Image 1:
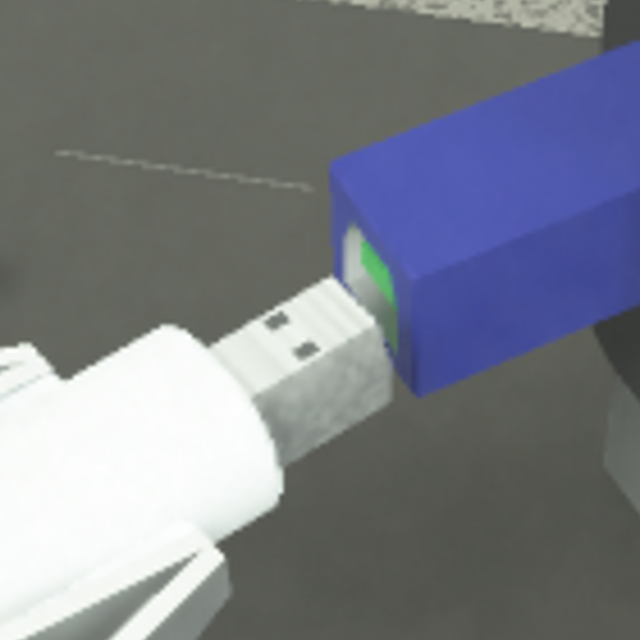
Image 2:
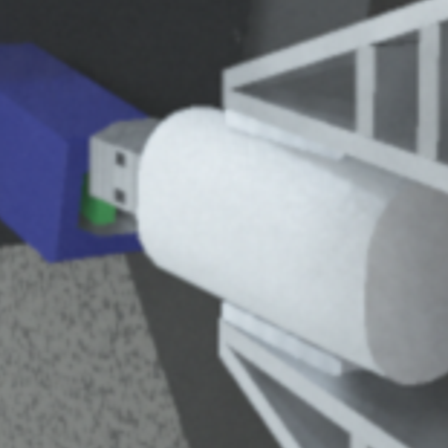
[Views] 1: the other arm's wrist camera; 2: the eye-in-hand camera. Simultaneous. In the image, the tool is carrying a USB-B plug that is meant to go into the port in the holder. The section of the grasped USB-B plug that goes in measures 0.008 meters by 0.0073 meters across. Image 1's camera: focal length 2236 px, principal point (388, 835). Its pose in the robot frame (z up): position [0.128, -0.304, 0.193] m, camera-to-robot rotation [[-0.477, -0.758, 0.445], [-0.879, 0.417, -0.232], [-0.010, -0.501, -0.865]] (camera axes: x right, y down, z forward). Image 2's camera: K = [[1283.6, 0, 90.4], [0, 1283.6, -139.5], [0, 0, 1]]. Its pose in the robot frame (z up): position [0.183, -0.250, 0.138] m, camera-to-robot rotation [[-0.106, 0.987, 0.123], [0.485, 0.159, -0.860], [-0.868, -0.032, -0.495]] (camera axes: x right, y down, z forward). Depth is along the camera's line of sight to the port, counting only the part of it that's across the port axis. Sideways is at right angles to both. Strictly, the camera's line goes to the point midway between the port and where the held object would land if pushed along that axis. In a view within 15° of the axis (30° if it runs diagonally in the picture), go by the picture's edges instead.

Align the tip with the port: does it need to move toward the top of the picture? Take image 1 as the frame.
Yes
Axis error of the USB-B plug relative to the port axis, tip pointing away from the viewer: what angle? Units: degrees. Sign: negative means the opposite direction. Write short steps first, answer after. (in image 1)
If it were straight, the USB-B plug would be seen about 72° from end-on
It's seen about 68° from end-on
Its tail end leans 72 - 68 = 4° toward the viewer, so its tip points away from the viewer
Answer: 4
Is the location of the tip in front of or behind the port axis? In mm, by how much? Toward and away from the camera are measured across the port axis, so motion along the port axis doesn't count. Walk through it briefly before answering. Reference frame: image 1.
Image 1: tip at (358, 333), port at (371, 283)
Image 2: tip at (120, 161), port at (111, 197)
Let g be the gap along the axis, d the offset away from image 1's camera, and s the offset downward in image 1
s ≈ 3.0 mm
In image 1 it looks 2.1 mm out along the axis: 0.95 g + 0.32 d = 2.1
In image 2 it looks -1.4 mm out along the axis: 0.62 g + 0.78 d + 0.05 s = -1.4
Solving: g = 3.9 mm, d = -5.1 mm
Answer: In front, 5.1 mm
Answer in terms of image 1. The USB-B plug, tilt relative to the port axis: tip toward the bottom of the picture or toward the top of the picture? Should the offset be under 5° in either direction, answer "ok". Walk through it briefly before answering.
Tip at (358, 333)
20 mm back along its center line: (129, 469)
If it were straight, that would be at (107, 437)
The difference has a component of 37.7 px toward the bottom of the picture
At about 14.55 px/mm, that's 37.7 / 14.55 = 2.6 mm
Its tail end leans asin(2.6 / 20) = 7° that way, so its tip points toward the top of the picture
Answer: Up
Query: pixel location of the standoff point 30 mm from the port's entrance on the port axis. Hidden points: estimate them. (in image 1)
(2, 433)
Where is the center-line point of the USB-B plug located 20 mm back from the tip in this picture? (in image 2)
(243, 209)
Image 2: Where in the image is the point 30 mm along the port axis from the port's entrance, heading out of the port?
(290, 334)
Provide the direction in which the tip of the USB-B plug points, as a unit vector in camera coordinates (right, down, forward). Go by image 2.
[-0.51, -0.01, 0.86]
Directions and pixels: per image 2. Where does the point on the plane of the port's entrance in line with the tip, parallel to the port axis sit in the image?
(101, 147)
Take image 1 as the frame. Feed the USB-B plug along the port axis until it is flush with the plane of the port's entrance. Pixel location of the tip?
(406, 313)
